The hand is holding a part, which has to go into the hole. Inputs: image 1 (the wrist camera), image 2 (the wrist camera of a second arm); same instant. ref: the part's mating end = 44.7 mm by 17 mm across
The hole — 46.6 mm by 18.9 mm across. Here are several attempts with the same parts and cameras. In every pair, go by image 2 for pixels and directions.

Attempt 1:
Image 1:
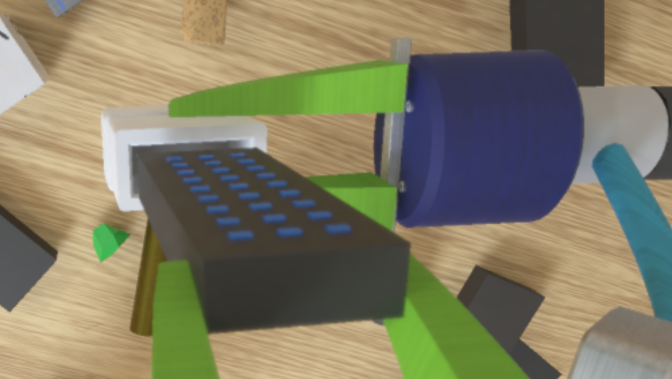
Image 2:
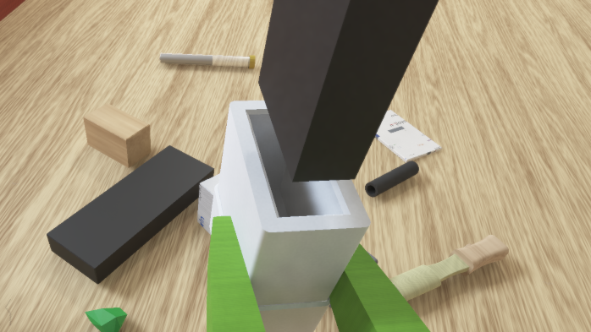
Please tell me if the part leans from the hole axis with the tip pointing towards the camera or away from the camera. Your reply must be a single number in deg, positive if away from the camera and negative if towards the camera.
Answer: 0
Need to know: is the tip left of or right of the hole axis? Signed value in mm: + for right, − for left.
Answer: 0
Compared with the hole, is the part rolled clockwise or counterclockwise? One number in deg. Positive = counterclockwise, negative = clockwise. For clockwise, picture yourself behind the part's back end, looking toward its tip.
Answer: 0
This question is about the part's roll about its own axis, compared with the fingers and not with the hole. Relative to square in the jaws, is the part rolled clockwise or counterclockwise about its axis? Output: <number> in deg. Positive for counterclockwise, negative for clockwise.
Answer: 0
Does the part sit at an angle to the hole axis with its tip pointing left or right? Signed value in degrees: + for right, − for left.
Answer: 0
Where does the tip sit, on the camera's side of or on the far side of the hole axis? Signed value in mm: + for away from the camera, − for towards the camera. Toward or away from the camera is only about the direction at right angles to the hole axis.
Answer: 0

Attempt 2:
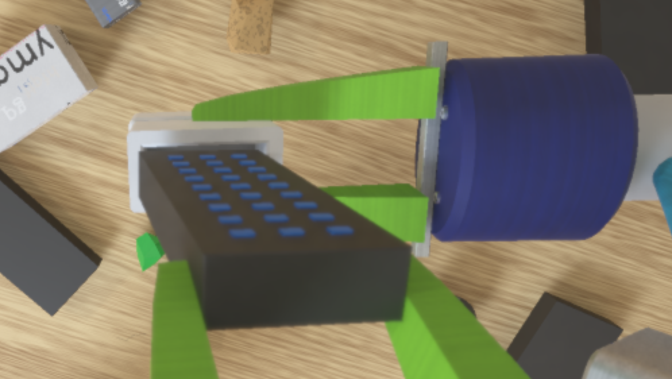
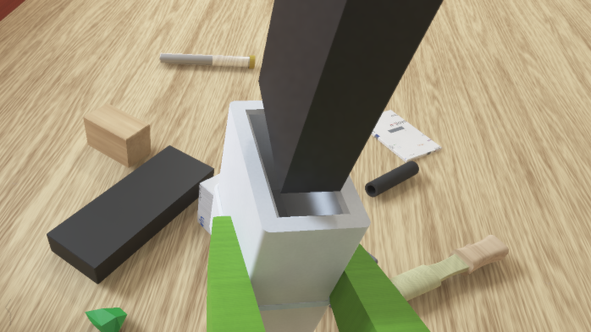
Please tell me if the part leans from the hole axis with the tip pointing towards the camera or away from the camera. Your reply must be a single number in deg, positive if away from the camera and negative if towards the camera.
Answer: 8
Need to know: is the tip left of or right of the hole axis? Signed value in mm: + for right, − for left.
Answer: -1
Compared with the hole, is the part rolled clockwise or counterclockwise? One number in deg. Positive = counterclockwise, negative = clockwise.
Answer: -2
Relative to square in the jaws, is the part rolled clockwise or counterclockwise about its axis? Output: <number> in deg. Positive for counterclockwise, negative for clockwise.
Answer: -2
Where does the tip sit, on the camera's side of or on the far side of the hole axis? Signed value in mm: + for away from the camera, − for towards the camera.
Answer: 3

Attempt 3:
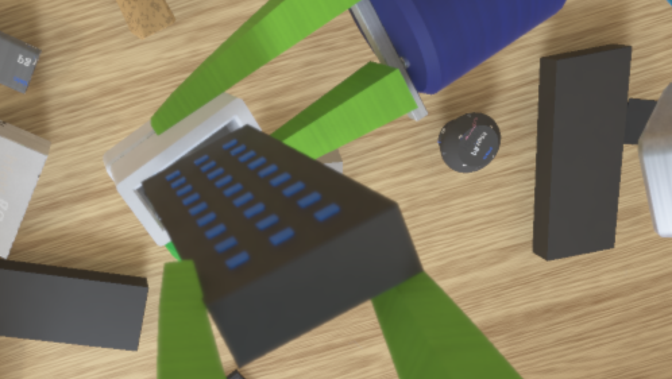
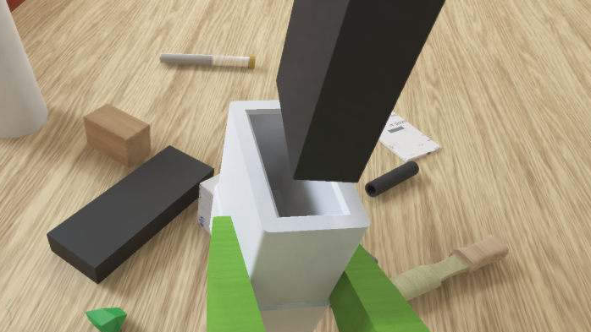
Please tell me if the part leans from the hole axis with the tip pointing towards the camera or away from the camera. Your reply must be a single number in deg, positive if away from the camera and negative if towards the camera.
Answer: 0
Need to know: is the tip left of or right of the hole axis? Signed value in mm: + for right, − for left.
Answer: 3
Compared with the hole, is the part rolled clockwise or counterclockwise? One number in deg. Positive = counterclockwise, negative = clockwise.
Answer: -7
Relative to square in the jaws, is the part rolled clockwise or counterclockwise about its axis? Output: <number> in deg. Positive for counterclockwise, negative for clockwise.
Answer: 26
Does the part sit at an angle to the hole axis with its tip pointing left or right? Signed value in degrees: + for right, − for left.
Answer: 0

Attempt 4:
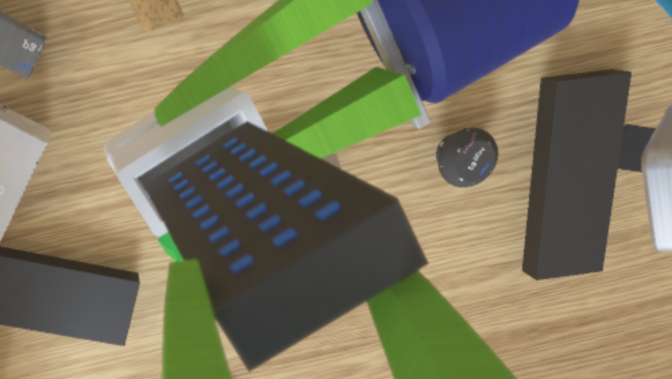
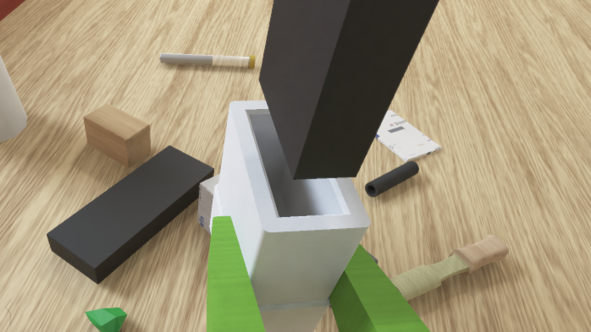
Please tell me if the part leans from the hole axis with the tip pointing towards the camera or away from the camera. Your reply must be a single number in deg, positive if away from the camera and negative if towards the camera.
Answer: 0
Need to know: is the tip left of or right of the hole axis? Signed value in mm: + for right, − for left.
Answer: 0
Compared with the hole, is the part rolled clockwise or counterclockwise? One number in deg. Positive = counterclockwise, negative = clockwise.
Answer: 0
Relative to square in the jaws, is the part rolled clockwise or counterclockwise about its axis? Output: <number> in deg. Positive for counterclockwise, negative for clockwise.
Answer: 29
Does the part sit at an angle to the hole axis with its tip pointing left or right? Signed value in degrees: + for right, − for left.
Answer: 0
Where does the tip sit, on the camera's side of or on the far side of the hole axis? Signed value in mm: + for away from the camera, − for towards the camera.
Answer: 0

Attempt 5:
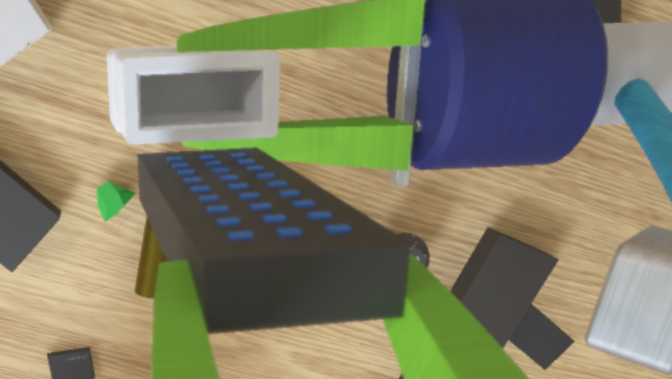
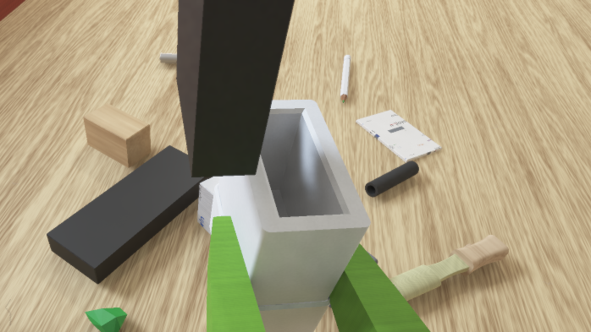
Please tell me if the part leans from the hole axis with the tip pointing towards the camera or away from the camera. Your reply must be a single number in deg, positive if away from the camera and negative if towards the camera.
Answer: 0
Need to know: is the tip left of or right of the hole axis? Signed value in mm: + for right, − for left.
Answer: -26
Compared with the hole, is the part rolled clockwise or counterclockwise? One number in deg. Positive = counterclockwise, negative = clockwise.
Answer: 0
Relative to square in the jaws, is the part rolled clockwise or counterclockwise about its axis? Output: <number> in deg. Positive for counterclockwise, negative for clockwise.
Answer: 0
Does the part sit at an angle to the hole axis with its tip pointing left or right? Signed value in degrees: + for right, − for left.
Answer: 0

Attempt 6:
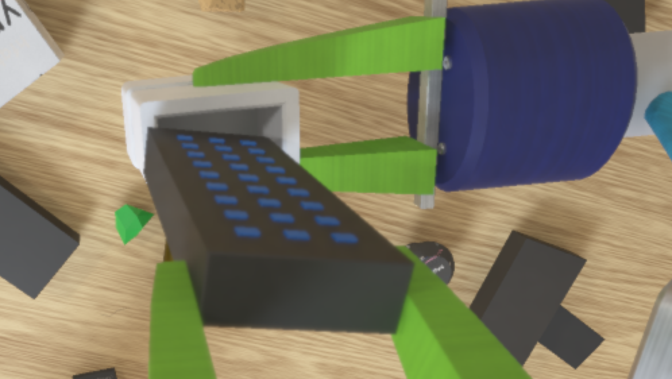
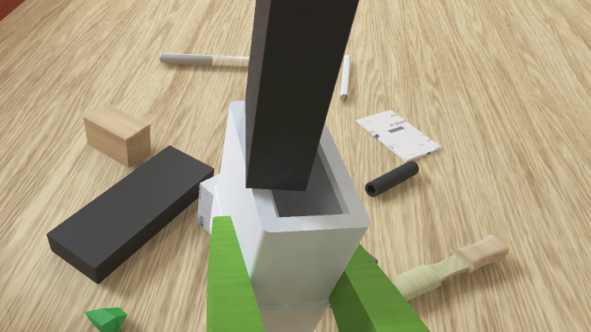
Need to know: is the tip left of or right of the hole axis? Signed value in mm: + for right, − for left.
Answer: -7
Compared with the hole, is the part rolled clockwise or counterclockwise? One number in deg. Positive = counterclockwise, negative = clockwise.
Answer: -10
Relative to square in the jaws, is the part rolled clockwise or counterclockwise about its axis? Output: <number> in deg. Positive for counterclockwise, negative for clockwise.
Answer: -7
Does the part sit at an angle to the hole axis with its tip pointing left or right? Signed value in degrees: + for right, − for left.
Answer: 3
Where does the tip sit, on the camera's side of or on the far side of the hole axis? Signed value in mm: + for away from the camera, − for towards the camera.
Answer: 4
